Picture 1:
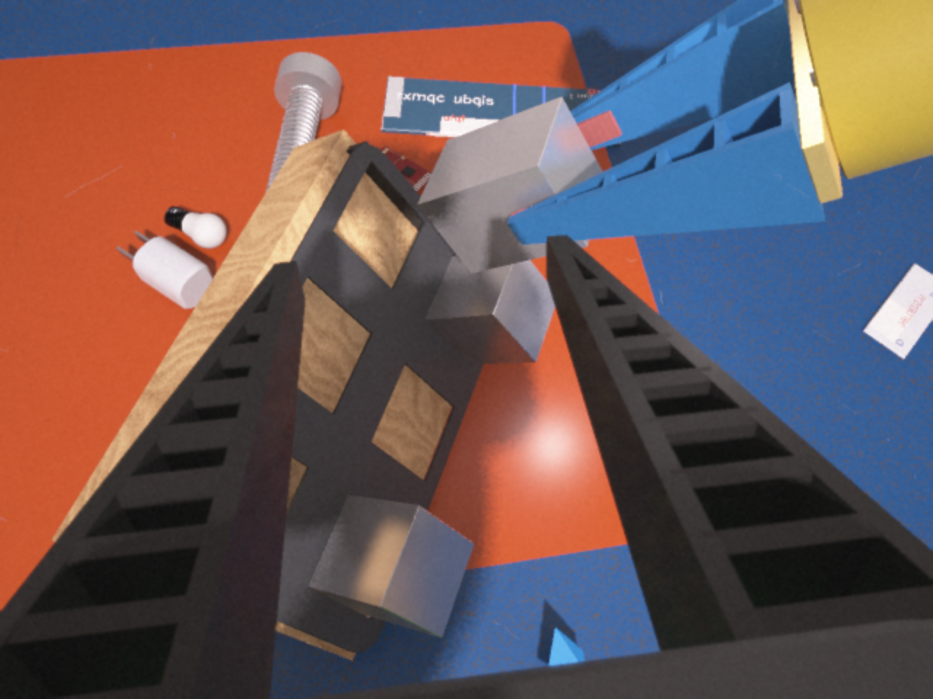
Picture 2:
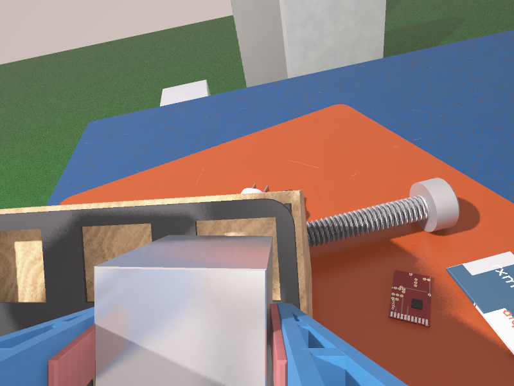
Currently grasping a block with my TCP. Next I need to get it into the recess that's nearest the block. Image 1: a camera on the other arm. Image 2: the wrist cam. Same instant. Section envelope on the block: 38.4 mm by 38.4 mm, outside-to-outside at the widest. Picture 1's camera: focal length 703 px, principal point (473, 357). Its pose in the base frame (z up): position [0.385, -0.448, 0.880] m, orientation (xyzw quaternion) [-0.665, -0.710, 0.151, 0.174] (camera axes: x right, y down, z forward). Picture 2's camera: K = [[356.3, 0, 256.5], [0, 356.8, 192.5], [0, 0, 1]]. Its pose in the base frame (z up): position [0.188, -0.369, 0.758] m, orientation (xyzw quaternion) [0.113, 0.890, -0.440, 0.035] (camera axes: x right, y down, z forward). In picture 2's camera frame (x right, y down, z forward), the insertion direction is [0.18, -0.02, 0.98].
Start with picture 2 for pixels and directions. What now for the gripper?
Tilt the block's back end 6 degrees left, pivoting on its leading end. Turn it 4 degrees counterclockwise, as seen from its back end. Move the block 3.6 mm left and 1.4 mm toward the top of the picture. Then push it straight in.
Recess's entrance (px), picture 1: (382, 226)
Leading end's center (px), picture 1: (458, 207)
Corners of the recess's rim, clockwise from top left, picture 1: (371, 160), (425, 222), (393, 289), (333, 230)
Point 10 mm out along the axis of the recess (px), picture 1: (398, 222)
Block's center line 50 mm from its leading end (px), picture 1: (568, 173)
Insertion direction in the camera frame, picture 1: [-0.78, 0.03, 0.63]
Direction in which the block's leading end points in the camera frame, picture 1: [-0.81, 0.12, 0.58]
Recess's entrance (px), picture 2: (237, 260)
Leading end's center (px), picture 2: (220, 287)
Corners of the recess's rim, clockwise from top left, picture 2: (195, 221), (275, 217), (280, 301), (200, 301)
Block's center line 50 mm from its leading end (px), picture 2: (182, 350)
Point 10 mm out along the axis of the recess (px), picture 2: (232, 265)
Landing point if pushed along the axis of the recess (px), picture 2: (244, 263)
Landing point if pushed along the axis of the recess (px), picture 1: (387, 222)

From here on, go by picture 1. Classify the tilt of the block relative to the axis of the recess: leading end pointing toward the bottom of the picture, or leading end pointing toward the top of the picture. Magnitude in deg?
Down, 4 degrees

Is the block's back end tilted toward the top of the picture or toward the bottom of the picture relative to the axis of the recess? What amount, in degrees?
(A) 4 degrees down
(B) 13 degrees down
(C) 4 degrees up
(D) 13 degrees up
C
